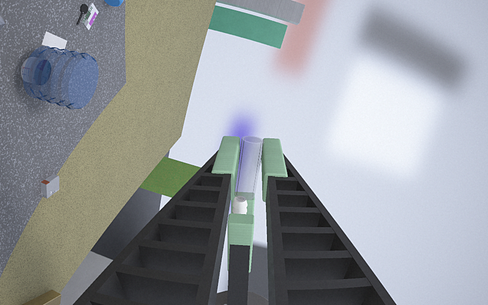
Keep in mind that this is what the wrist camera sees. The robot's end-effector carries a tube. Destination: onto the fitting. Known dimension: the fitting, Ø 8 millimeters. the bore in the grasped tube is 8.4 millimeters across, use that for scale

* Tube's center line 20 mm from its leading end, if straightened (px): (246, 160)
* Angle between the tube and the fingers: 93°
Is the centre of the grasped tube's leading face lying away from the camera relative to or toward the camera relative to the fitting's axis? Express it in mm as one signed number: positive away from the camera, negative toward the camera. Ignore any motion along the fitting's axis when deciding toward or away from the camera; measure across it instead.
0
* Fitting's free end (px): (240, 199)
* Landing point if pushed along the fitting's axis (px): (244, 199)
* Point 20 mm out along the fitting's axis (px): (241, 165)
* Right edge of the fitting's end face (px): (246, 199)
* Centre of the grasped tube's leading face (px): (244, 194)
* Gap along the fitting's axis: 3 mm
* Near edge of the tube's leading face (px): (244, 200)
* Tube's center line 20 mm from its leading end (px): (249, 159)
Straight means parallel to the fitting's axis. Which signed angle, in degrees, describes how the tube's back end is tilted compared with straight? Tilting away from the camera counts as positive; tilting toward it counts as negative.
+3°
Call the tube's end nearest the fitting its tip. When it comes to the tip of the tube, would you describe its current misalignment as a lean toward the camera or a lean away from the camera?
Toward
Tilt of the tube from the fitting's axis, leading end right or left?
Left
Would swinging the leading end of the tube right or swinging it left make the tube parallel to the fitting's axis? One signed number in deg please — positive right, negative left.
5
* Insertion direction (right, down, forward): [-0.04, 0.91, 0.41]
